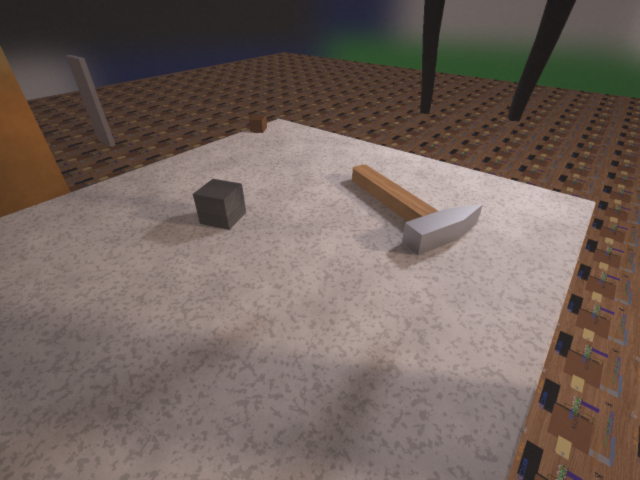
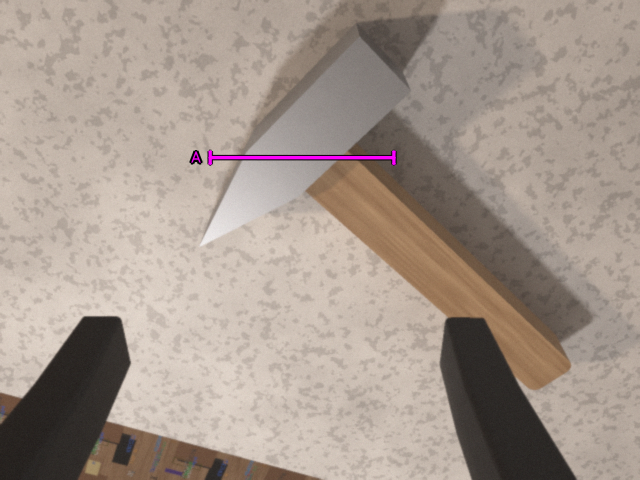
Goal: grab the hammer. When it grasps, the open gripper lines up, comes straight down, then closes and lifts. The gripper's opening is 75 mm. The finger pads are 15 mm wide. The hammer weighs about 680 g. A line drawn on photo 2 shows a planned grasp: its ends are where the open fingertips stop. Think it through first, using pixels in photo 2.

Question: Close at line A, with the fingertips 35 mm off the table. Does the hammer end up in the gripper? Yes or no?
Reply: Open fingertips: [210, 157] and [393, 157]
Way in: clear.
Between the pads: nothing. They close 6 mm short of it.
Answer: No
